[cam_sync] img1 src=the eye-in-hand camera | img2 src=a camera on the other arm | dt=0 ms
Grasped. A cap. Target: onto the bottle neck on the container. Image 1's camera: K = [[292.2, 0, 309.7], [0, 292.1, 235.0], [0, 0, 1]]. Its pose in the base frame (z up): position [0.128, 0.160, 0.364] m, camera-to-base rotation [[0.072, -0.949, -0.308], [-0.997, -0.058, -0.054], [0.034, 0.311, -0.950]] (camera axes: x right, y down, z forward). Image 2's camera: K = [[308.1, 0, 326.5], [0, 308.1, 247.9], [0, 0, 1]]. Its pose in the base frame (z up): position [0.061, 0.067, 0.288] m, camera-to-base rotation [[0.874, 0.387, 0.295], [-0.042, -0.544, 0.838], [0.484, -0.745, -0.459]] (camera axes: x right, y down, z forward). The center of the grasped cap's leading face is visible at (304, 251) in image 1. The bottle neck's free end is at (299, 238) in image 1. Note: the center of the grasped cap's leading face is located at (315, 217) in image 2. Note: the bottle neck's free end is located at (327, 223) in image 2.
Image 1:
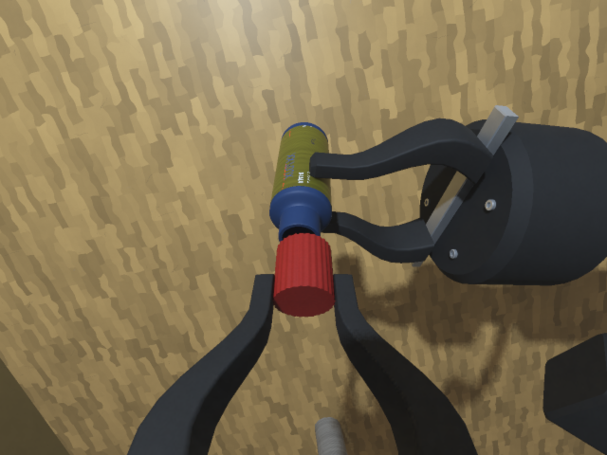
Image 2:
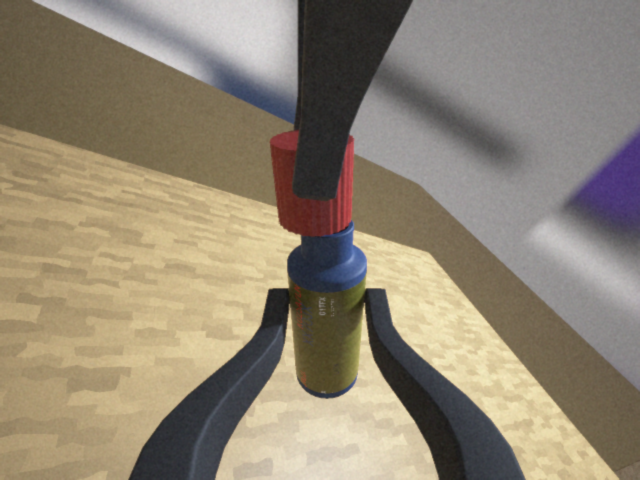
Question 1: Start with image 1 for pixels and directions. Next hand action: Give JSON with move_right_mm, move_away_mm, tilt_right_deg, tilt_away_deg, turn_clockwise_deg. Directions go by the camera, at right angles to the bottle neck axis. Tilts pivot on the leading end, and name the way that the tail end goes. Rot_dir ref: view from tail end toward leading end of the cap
{"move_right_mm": -2.3, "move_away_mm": -4.0, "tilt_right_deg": -2, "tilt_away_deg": -1, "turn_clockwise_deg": 0}

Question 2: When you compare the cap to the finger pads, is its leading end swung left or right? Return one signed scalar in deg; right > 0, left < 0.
0

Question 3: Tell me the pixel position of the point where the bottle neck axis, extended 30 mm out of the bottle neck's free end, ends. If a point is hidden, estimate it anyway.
(295, 301)

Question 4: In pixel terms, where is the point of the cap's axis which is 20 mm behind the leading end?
(303, 292)

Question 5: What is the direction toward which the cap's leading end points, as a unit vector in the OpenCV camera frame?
[-0.01, -0.74, 0.67]

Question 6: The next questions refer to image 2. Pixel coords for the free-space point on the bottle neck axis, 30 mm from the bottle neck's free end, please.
(327, 128)

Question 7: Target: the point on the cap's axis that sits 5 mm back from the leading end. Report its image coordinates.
(314, 203)

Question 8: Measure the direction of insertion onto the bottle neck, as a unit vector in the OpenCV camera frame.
[0.00, 0.85, 0.53]

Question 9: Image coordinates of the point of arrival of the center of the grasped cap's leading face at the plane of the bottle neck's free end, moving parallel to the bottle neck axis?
(315, 227)

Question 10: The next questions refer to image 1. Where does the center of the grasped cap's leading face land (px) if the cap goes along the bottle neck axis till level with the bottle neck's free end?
(304, 245)
